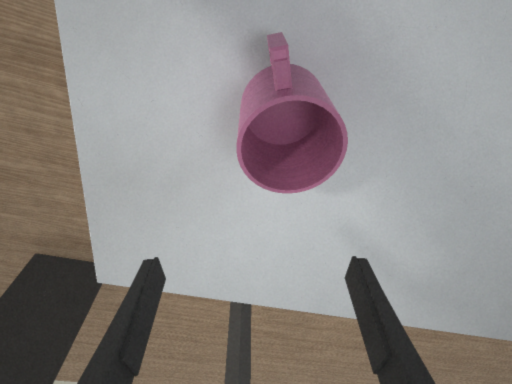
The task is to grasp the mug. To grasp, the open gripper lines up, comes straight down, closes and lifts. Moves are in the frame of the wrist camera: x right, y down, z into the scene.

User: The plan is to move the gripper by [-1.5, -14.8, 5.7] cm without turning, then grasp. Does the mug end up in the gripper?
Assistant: No.
